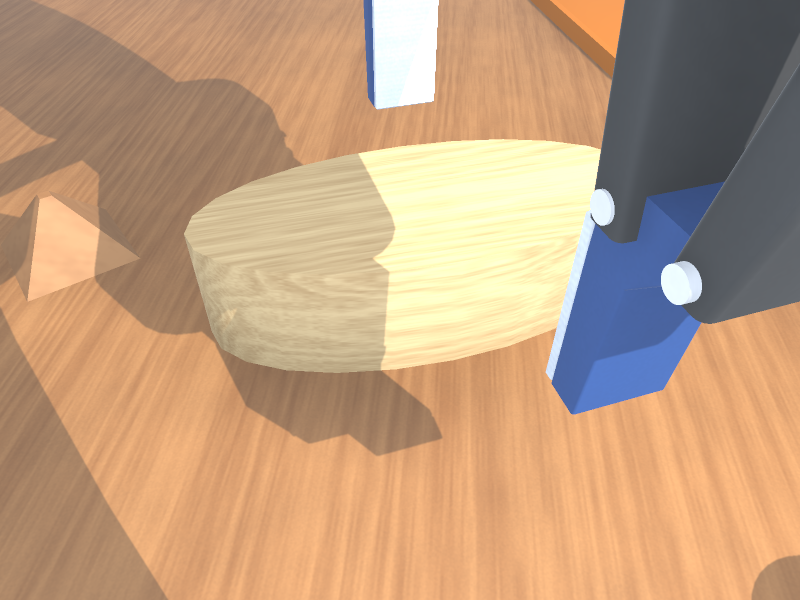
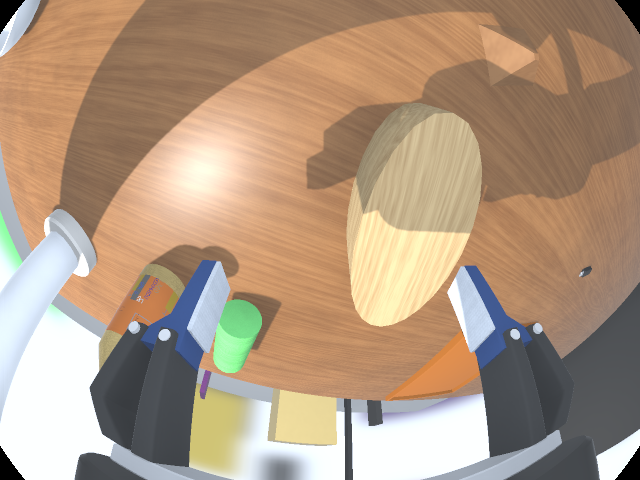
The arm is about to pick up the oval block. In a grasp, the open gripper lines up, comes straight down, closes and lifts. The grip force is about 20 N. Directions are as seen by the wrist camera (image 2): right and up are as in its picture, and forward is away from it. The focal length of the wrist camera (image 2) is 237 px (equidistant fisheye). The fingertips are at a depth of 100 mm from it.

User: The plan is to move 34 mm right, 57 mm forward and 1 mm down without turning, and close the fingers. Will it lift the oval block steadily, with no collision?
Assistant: Yes.

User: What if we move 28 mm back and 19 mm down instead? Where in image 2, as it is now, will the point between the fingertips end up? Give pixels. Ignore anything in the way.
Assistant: (351, 351)

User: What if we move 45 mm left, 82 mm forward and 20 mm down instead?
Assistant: (276, 287)

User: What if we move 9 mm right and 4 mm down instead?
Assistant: (365, 289)

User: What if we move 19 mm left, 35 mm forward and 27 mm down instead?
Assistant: (306, 315)

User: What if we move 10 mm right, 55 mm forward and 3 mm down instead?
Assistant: (350, 270)

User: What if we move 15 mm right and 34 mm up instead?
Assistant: (378, 201)

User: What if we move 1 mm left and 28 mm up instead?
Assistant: (343, 216)

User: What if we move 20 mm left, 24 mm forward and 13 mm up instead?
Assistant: (302, 248)
